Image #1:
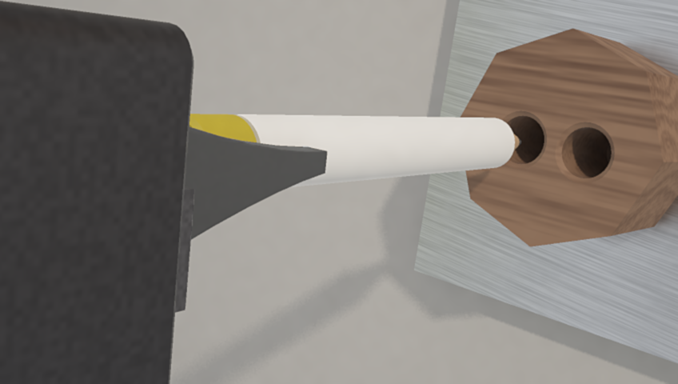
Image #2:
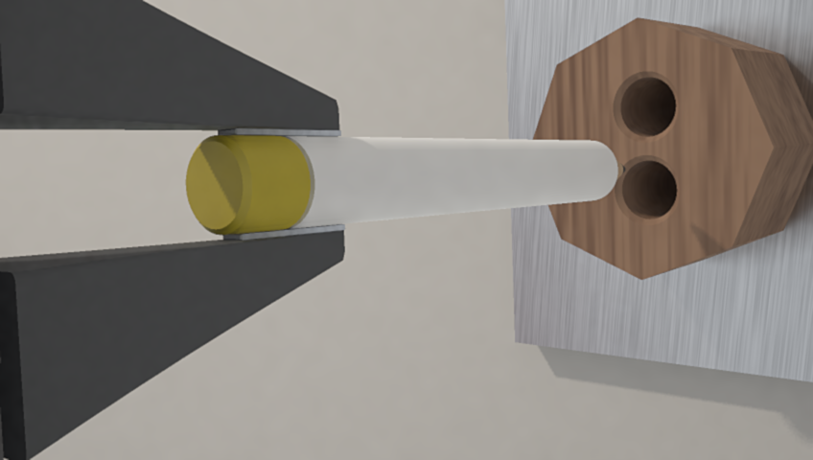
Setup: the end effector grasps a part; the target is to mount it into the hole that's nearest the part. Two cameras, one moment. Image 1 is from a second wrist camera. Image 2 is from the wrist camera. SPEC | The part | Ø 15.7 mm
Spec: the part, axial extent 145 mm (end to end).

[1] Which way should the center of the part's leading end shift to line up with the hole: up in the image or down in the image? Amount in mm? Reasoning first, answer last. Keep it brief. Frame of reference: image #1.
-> Leading end at (519, 141), hole at (519, 139)
Gap along the axis ≈ 13.7 mm
Pushed straight in, it lands at (537, 142)
Its miss has a component of 1.9 px down in the image
Scale that way ≈ 2.86 px/mm
Offset = 1.9 / 2.86 = 0.7 mm
=> Up, 0.7 mm
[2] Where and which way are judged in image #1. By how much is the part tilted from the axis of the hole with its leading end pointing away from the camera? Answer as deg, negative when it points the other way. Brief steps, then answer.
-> Leading end at (519, 141)
50 mm back along its center line: (441, 145)
If it were straight, that would be at (436, 139)
The difference has a component of 4.7 px towards the camera
At about 2.98 px/mm, that's 4.7 / 2.98 = 1.6 mm
Its rear end leans asin(1.6 / 50) = 2° that way, so its leading end points away from the camera
=> 2
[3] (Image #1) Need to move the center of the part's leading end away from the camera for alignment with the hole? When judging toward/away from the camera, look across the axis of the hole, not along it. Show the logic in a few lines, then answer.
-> Image #1: leading end at (519, 141), hole at (519, 139)
Image #2: leading end at (623, 169), hole at (646, 190)
Let g be the gap along the axis, d the offset away from image #1's camera, and s the offset downward in image #1
s ≈ 0.7 mm
In image #1 it looks 0.2 mm out along the axis: 0.46 g + 0.89 d = 0.2
In image #2 it looks -6.8 mm across the axis (down is positive): 1.0 d = -6.8
Solving: g = 13.6 mm, d = -6.8 mm
=> Yes
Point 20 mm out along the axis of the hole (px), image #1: (491, 139)
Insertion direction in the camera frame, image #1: [0.65, -0.04, 0.76]
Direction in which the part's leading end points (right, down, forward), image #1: [0.62, -0.07, 0.78]
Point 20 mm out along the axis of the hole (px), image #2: (614, 195)
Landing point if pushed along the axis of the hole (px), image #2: (644, 166)
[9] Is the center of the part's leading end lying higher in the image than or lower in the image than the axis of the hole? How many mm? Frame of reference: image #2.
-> Higher, 6.8 mm
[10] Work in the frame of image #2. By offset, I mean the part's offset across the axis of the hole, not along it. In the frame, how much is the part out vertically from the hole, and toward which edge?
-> 6.8 mm, toward the top edge
